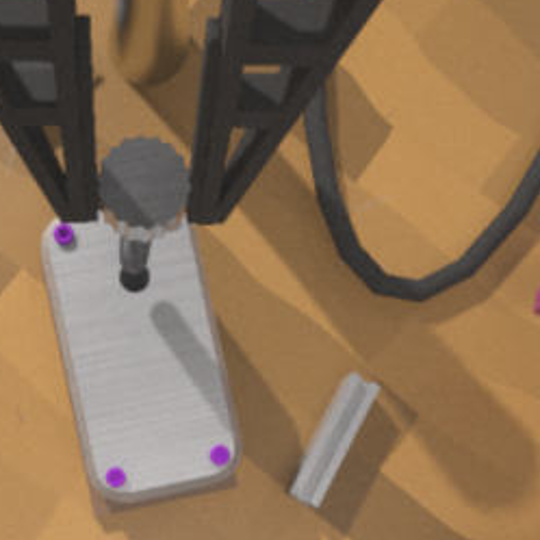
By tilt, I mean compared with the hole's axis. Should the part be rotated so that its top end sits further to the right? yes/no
no

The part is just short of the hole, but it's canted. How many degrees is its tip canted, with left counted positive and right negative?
+2°

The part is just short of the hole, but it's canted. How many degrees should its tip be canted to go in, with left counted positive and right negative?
-2°

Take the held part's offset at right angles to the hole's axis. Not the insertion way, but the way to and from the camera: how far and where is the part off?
1.5 mm too far from the camera

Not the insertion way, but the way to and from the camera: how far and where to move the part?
1.5 mm closer to the camera

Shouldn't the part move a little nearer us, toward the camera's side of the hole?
Yes
